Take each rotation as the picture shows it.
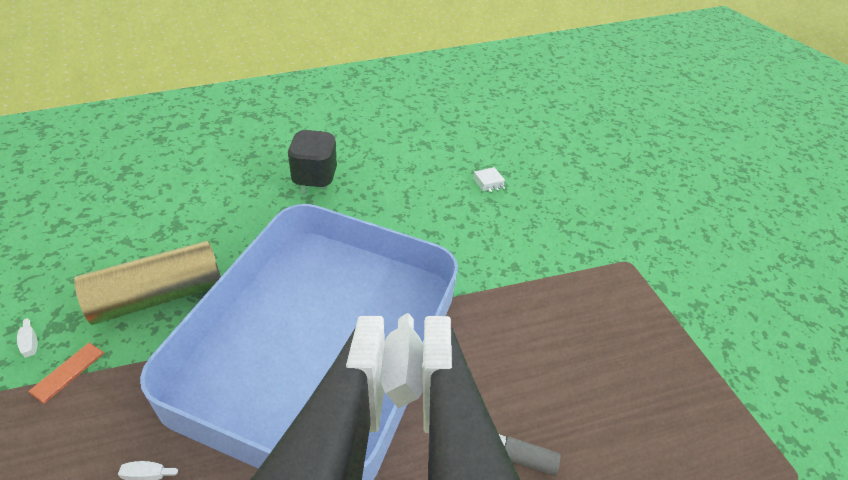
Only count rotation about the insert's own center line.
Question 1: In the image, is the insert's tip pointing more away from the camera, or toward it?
Away

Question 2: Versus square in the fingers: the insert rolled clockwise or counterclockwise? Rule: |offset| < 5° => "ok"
Counterclockwise

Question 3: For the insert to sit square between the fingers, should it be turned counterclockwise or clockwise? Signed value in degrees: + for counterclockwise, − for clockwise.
-31
